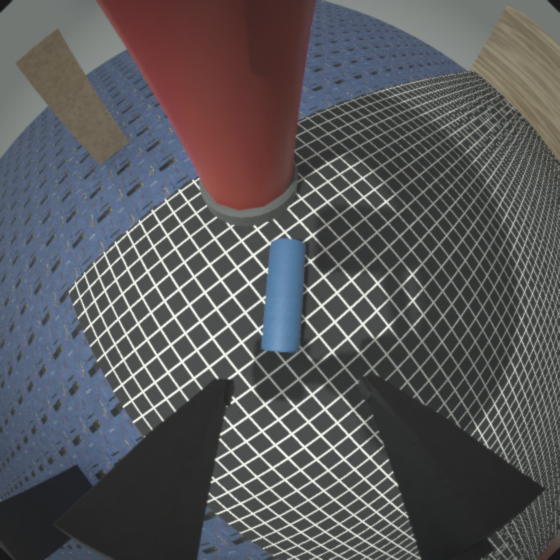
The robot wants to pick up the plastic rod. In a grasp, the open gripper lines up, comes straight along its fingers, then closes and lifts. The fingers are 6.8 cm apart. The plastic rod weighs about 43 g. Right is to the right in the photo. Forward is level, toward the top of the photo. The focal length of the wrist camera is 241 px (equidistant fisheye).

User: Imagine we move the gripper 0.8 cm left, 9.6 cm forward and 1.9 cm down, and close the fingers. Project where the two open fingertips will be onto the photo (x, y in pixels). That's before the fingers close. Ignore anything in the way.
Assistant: [232, 231] and [331, 232]

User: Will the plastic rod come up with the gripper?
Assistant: No

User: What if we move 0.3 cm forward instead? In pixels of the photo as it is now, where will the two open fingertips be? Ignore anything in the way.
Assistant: [234, 378] and [358, 375]

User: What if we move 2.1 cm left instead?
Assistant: [197, 381] and [321, 383]

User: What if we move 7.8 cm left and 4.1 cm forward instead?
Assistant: [118, 304] and [216, 308]

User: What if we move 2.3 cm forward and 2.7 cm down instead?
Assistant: [241, 341] and [345, 340]
